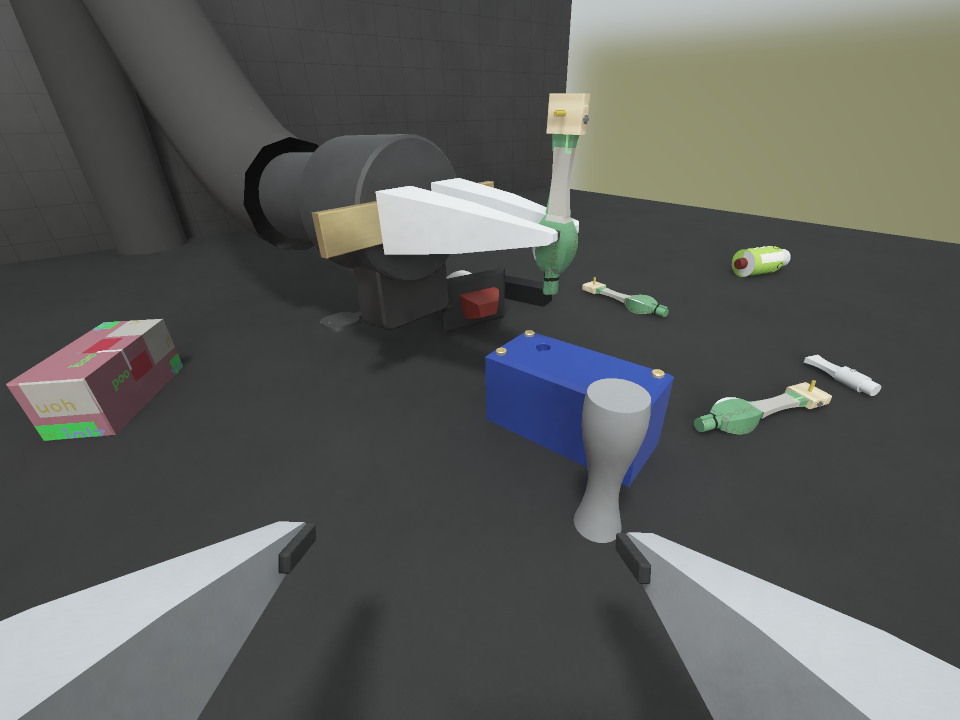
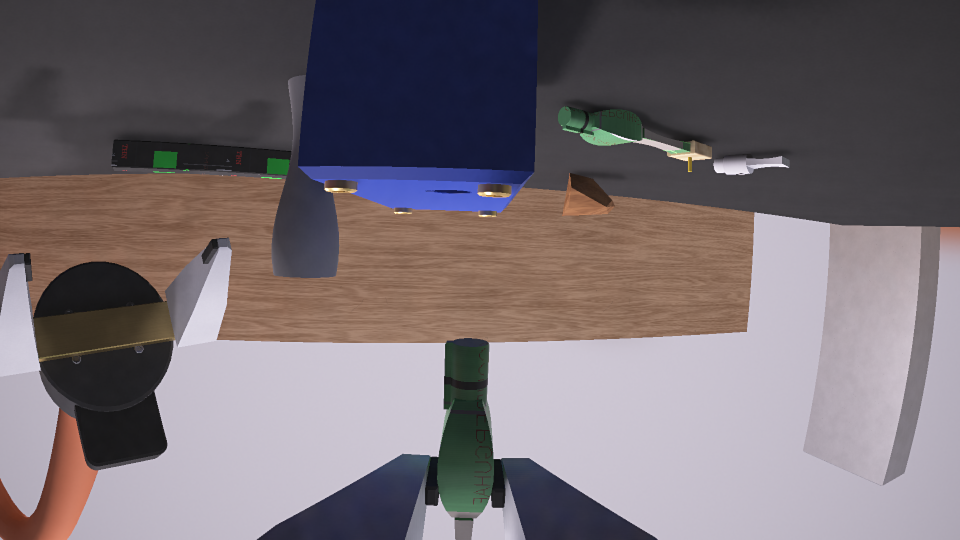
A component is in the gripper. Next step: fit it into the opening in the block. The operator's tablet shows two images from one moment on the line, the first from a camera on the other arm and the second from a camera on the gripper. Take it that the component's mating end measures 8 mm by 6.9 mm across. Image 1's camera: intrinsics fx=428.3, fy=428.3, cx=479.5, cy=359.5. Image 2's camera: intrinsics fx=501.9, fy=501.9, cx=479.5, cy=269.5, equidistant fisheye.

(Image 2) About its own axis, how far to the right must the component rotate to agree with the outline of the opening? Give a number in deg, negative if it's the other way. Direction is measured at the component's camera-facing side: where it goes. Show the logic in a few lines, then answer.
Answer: Across its tip, its midline runs from (448, 341) to (492, 343)
Matched to the opening, that would run from (448, 341) to (492, 343)
So it's rolled about 0°
So: 0

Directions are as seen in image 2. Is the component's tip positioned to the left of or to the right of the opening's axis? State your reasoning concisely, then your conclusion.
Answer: Tip at (470, 342), opening at (452, 192)
Gap along the axis ≈ 27.0 mm
Pushed straight in, it lands at (476, 192)
Its miss has a component of 24.2 px to the right
Scale that way ≈ 5.58 px/mm
Offset = 24.2 / 5.58 = 4.3 mm
So: right

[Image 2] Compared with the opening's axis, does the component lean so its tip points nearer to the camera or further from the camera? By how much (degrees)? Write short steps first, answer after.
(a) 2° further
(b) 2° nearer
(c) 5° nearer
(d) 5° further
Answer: If it were straight, the component would be seen about 102° from end-on
It's seen about 104° from end-on
Its tail end leans 104 - 102 = 2° further from the camera, so its tip points nearer to the camera
So: b

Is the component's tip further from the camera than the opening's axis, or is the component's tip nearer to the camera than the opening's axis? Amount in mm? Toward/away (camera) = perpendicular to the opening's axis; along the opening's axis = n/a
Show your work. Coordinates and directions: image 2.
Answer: Image 2: tip at (470, 342), opening at (452, 192)
Image 1: tip at (550, 291), opening at (543, 347)
Let g be the gap along the axis, d the offset away from image 2's camera, and s the offset to the right in image 2
s ≈ 4.3 mm
In image 2 it looks 26.8 mm out along the axis: 1.0 g + 0.1 d = 26.8
In image 1 it looks 1.7 mm across the axis (right is positive): 0.85 d + 0.53 s = 1.7
Solving: g = 26.9 mm, d = -0.7 mm
So: nearer, 0.7 mm
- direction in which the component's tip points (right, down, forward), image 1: [-0.01, 0.86, 0.51]
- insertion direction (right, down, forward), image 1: [0.02, 0.87, 0.49]
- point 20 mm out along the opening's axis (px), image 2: (448, 302)
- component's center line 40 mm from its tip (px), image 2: (463, 526)
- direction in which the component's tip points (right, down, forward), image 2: [0.04, -0.99, -0.10]
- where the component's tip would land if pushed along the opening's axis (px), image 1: (546, 343)

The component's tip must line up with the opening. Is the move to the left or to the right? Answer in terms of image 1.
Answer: left

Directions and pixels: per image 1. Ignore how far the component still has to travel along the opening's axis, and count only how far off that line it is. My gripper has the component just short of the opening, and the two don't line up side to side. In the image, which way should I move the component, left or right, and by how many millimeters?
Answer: Left, 1.7 mm

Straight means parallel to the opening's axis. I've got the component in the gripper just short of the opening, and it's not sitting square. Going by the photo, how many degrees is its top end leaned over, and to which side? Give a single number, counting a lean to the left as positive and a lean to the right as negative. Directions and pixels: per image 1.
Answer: -2°

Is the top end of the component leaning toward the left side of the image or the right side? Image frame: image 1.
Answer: Right side
